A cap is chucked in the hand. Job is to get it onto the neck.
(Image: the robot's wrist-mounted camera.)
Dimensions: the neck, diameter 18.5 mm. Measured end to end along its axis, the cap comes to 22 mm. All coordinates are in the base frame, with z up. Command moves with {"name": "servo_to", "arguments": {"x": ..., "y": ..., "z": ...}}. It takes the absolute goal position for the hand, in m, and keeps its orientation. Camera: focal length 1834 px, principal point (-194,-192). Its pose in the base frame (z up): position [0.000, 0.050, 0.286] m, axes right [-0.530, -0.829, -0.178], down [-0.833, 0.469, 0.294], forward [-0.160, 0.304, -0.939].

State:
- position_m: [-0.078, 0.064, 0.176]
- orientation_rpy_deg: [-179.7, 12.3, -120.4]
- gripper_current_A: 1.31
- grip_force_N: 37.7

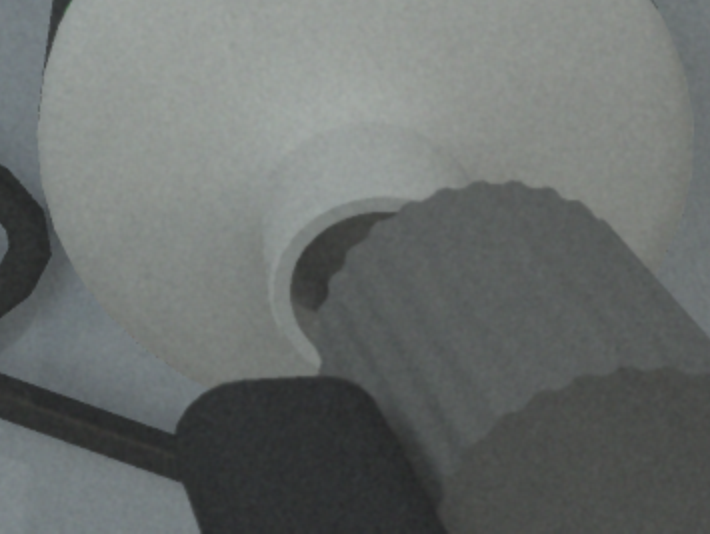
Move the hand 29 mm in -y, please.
{"name": "servo_to", "arguments": {"x": -0.078, "y": 0.035, "z": 0.176}}
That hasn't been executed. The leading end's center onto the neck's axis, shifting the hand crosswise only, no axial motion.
{"name": "servo_to", "arguments": {"x": -0.081, "y": 0.071, "z": 0.176}}
